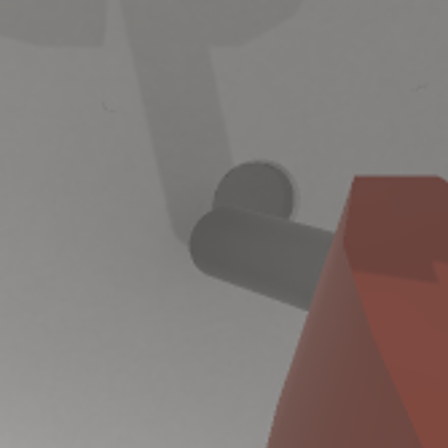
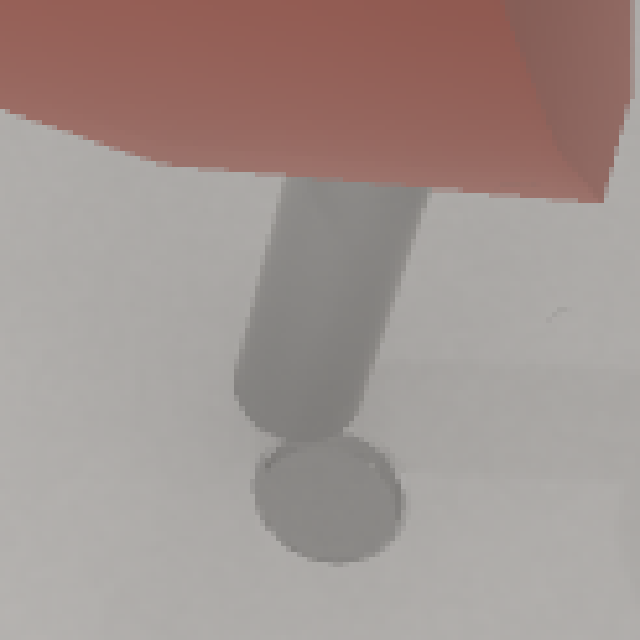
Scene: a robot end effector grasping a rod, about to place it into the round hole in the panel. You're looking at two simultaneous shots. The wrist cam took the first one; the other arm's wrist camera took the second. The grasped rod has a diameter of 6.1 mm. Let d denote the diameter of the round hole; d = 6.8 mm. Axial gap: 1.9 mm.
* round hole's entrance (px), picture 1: (255, 203)
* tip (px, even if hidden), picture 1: (221, 241)
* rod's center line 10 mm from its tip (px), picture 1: (280, 259)
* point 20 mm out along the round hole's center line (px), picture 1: (387, 236)
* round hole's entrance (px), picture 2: (331, 491)
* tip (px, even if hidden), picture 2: (296, 392)
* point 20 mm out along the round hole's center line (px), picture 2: (403, 271)
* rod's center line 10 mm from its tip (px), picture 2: (327, 283)
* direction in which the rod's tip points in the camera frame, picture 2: [-0.09, 0.55, 0.83]
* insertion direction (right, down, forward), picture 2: [-0.09, 0.55, 0.83]
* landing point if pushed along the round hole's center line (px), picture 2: (290, 411)
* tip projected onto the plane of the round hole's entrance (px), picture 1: (211, 238)
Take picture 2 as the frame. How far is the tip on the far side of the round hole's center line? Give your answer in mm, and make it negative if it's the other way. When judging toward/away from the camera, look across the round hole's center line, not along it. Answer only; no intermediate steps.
3.5
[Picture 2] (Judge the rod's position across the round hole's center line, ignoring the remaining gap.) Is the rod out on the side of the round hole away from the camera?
Yes
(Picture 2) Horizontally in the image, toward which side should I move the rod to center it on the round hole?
The right.
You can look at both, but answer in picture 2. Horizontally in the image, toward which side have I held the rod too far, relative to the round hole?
The left.
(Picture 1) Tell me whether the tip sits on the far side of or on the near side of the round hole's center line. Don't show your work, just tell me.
near side
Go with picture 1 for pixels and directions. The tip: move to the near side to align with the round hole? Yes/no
no
